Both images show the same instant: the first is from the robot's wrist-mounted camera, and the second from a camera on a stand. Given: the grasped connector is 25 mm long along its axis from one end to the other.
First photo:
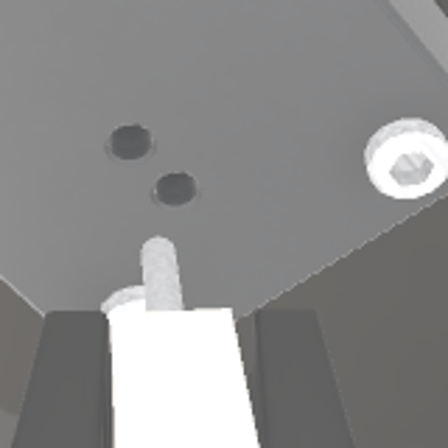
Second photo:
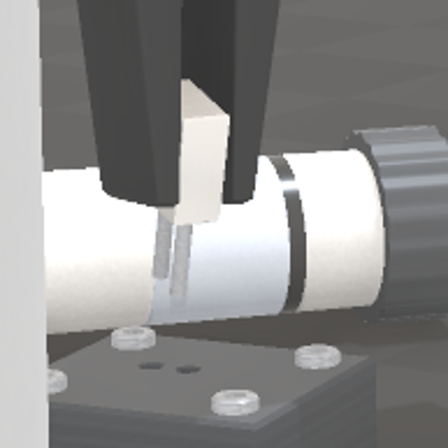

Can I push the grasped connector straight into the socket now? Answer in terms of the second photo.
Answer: No. Tilt the grasped connector's tail end 6 deg left and 13 deg away from the camera, pivoting on its tip. Roll it 36 deg counterclockwise, as seen from its tail end. Then guide it straight in.
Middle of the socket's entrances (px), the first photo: (153, 168)
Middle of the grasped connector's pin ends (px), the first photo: (158, 292)
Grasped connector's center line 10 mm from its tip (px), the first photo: (170, 397)
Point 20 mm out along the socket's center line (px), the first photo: (177, 425)
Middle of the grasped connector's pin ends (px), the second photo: (168, 285)
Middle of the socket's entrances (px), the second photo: (169, 367)
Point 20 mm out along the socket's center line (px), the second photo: (165, 210)
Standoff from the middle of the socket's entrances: 10.5 mm
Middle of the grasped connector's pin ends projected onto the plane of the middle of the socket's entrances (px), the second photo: (171, 366)
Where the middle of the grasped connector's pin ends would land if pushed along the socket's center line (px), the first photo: (148, 172)

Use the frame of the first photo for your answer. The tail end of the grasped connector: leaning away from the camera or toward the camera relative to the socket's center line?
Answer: Toward

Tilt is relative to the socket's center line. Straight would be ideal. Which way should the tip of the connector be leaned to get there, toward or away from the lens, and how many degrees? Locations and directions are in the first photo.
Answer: Toward the lens, 15°
